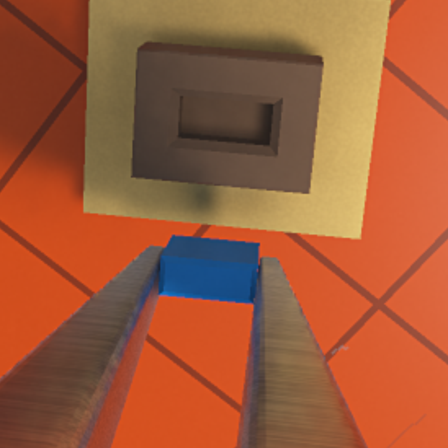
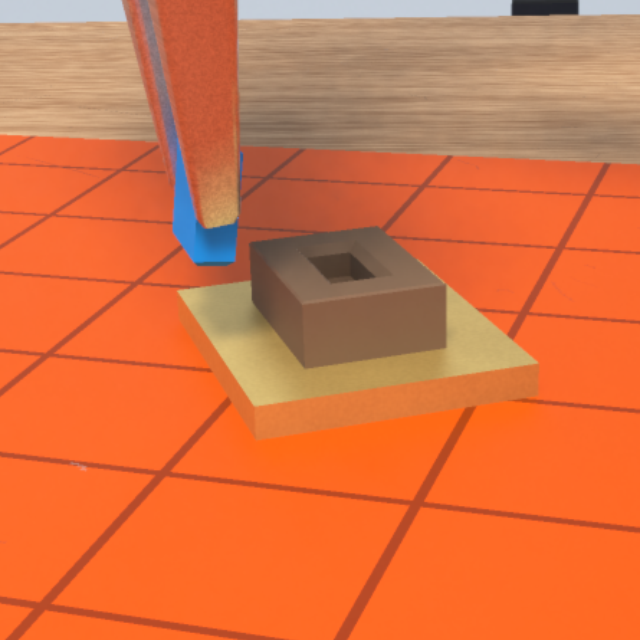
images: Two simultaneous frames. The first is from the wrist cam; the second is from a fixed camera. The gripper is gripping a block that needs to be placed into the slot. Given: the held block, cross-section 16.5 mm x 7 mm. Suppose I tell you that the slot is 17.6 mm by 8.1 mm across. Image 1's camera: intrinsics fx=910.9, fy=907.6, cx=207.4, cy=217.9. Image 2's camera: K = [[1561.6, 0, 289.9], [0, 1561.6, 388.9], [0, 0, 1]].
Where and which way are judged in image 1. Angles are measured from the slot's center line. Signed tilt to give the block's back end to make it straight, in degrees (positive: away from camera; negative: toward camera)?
+7.3°
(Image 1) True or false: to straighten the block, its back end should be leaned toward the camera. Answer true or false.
false
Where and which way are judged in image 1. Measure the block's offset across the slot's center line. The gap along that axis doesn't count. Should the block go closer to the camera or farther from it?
Closer
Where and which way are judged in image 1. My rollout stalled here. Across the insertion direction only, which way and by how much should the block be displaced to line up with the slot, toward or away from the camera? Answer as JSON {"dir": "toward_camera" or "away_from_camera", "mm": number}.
{"dir": "toward_camera", "mm": 24.1}
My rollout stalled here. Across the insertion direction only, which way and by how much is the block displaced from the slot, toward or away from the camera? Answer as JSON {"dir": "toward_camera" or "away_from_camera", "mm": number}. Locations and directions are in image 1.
{"dir": "away_from_camera", "mm": 24.1}
